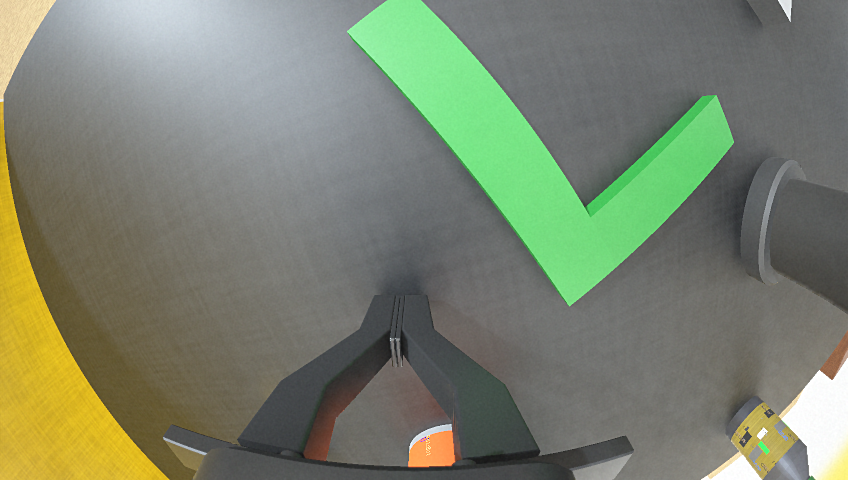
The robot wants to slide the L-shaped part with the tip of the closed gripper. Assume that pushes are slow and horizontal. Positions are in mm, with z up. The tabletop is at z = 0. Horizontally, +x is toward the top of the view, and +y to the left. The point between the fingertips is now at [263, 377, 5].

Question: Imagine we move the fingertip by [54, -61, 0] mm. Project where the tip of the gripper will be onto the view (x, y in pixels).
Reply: [551, 185]

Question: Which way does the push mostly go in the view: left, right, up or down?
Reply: right

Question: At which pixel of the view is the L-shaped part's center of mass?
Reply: [584, 159]

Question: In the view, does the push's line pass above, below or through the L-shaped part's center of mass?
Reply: Through it

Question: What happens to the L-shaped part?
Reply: It slides along with almost no turn.

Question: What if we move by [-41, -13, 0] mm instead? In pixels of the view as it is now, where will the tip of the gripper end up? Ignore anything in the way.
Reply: [430, 378]

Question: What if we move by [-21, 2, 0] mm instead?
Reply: [398, 347]

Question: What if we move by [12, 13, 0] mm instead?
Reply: [370, 281]
